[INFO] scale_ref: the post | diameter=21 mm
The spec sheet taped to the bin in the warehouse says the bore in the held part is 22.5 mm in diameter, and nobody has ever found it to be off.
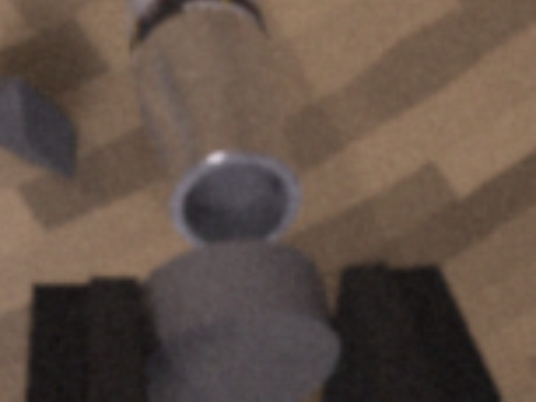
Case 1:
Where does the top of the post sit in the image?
x=236, y=206

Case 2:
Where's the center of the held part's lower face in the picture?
x=225, y=297

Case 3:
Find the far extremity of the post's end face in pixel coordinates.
x=245, y=252

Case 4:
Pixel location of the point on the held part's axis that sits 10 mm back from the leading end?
x=237, y=355

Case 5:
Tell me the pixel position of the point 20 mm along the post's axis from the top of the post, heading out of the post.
x=253, y=280

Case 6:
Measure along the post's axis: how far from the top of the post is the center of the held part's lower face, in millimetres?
32.8 mm

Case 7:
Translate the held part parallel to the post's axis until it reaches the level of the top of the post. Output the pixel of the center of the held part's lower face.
x=201, y=169

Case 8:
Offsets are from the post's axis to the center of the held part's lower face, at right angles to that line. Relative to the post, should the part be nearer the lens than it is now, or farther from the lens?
Farther

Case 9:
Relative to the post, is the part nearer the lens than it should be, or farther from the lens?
Nearer

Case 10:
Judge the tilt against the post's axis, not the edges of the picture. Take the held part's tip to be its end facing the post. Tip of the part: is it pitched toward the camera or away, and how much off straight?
Toward, 13.2°

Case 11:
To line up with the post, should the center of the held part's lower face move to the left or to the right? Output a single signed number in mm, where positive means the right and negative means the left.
4.1

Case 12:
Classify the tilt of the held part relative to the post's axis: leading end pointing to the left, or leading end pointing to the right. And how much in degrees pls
Left, 0.2 degrees
